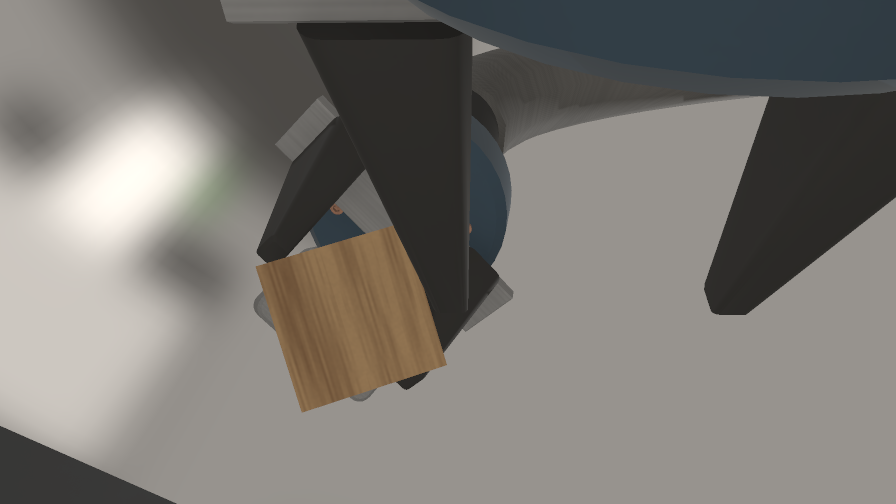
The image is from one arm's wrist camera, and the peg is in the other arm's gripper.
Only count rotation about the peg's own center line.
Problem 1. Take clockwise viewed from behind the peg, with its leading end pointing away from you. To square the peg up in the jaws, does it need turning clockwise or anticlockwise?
clockwise
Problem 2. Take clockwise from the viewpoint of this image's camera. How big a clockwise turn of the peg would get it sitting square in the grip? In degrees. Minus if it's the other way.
-28.7
